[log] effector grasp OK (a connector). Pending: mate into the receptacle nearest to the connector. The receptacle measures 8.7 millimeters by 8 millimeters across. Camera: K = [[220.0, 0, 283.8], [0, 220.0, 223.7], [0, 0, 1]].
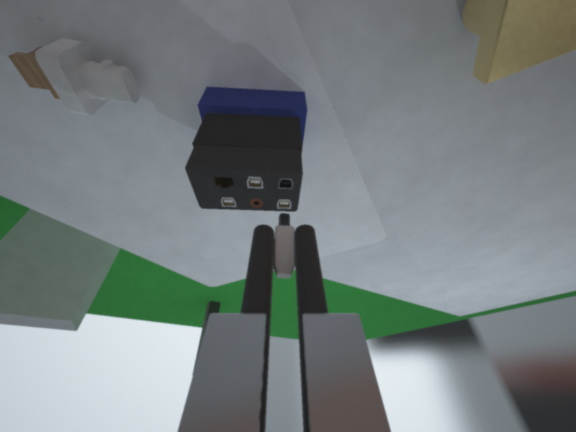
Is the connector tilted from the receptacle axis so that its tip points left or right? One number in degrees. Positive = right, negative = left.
0
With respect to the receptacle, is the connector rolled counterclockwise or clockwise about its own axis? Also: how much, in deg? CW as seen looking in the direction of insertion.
Hard to tell from this view: somewhere between 18° clockwise and 15° counterclockwise. A closer look or another angle would help.
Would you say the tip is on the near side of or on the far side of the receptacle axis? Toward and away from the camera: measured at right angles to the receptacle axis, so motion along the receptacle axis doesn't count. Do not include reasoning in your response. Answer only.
near side
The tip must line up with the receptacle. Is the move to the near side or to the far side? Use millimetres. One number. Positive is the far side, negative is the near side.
2.0
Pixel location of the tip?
(284, 216)
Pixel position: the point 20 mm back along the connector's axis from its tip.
(284, 240)
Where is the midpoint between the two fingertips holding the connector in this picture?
(284, 236)
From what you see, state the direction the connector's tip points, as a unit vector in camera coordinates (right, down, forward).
[0.01, -0.81, 0.59]
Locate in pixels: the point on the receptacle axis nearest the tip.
(284, 217)
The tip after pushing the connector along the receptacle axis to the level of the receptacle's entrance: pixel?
(284, 202)
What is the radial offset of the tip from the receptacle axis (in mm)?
2.0 mm
